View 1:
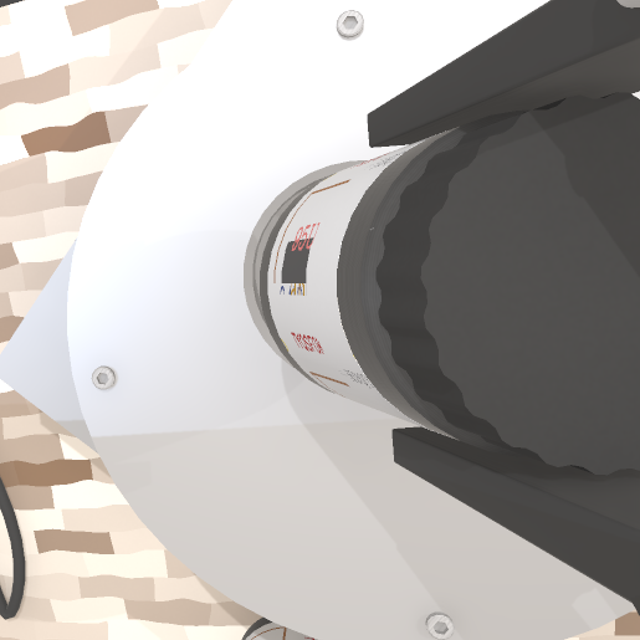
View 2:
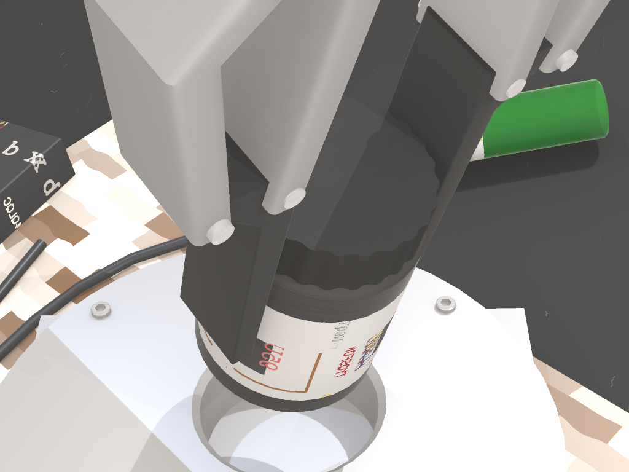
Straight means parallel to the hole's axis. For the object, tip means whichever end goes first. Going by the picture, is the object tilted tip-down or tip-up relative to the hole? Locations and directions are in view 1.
tip-down
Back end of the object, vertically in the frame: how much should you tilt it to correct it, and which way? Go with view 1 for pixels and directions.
4°, down
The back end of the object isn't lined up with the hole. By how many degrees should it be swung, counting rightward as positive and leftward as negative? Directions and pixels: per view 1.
-17°
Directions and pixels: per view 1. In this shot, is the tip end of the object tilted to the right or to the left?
It's tilted to the left.
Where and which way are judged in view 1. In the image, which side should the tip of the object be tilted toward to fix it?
Right
